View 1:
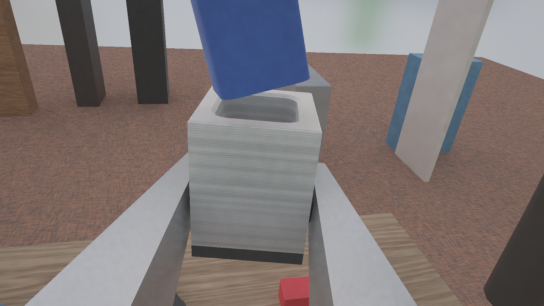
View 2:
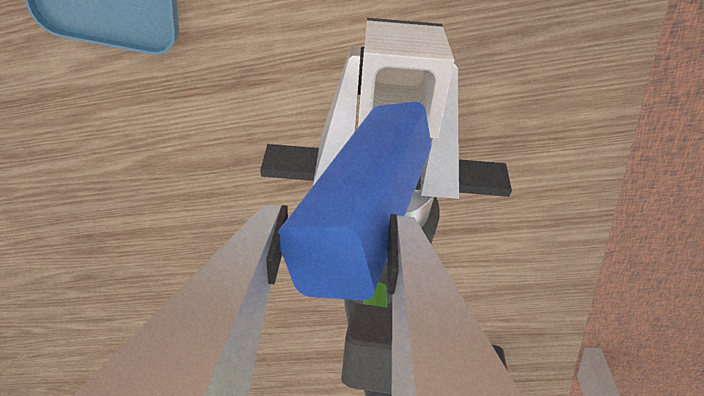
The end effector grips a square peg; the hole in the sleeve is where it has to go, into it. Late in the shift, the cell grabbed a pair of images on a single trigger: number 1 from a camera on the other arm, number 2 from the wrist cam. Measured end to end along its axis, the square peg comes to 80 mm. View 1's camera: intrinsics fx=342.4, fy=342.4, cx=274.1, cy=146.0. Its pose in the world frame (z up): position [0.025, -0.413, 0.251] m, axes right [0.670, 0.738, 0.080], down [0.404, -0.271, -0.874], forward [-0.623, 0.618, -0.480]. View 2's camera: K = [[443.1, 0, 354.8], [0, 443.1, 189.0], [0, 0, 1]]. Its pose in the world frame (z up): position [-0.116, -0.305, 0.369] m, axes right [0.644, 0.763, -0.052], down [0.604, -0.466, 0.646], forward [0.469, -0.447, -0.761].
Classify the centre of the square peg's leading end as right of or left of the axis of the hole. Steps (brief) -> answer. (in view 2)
Leading end at (400, 130), hole at (403, 98)
Gap along the axis ≈ 8.7 mm
Pushed straight in, it lands at (400, 119)
Its miss has a component of 4.7 px left
Scale that way ≈ 2.56 px/mm
Offset = 4.7 / 2.56 = 1.8 mm
So: left

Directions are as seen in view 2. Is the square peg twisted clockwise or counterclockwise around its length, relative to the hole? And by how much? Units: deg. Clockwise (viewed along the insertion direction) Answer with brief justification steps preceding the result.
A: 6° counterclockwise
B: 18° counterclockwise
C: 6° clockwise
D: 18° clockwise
Across its leading end, its midline runs from (374, 133) to (428, 128)
Matched to the hole, that would run from (373, 125) to (428, 136)
So it's rolled about 18° counterclockwise
So: B

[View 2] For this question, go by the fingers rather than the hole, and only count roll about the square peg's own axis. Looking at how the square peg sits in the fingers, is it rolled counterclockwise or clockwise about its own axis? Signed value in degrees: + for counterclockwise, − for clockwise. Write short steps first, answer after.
Across its leading end, its midline runs from (374, 133) to (428, 128)
Square in the fingers, that would run from (373, 125) to (428, 136)
So it's rolled about 18° counterclockwise
So: 18

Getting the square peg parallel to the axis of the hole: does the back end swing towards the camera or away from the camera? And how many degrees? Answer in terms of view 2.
7° away

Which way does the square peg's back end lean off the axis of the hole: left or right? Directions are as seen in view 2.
left

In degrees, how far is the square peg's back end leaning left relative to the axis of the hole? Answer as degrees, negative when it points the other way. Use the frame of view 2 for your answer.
14

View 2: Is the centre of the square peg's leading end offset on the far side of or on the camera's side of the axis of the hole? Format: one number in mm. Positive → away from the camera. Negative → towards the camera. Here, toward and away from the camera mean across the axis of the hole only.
9.2

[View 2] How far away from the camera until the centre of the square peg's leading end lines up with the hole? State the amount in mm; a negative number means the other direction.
-9.2
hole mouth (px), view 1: (259, 104)
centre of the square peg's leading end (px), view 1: (258, 83)
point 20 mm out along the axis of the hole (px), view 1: (263, 32)
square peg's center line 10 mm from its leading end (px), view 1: (250, 43)
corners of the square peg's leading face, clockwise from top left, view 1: (211, 87), (285, 69), (315, 78), (223, 102)
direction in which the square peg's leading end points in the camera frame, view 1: [0.19, 0.91, 0.36]
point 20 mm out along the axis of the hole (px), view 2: (405, 123)
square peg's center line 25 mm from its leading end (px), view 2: (384, 160)
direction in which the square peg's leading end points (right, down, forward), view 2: [0.31, -0.51, 0.81]
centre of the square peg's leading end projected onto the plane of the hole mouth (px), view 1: (256, 116)

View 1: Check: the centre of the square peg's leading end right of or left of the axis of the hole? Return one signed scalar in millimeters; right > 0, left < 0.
-0.5
